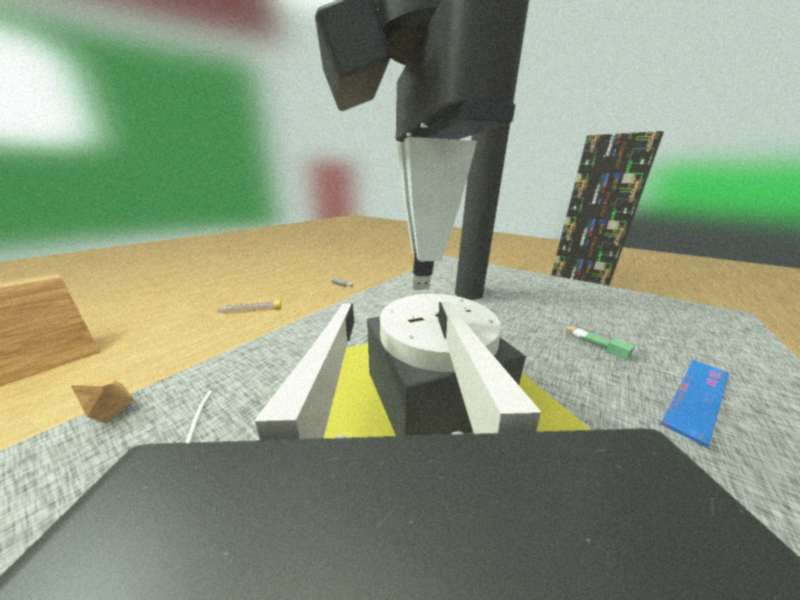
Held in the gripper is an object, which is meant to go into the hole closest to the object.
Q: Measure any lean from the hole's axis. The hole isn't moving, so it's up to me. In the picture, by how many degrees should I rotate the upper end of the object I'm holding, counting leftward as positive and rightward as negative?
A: 4°
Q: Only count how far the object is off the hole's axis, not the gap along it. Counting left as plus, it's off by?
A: -2.0 mm
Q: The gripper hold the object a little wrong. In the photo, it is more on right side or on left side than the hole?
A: Right side
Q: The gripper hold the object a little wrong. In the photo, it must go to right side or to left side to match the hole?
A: Left side
